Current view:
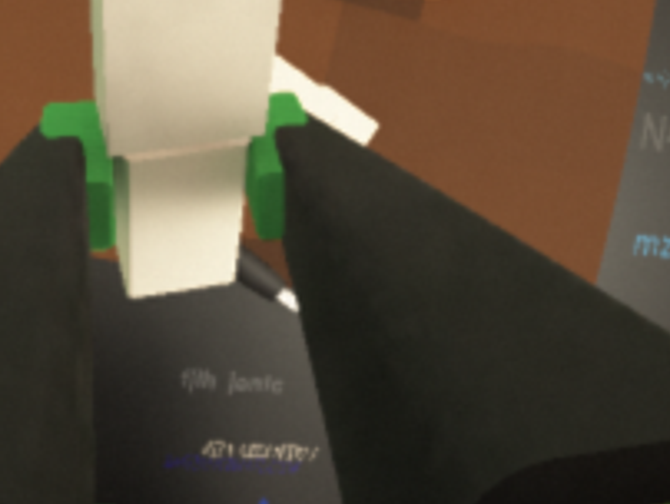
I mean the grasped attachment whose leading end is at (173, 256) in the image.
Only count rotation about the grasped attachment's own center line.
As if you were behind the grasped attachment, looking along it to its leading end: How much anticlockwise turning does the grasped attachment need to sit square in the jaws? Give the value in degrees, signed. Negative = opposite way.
-7.4
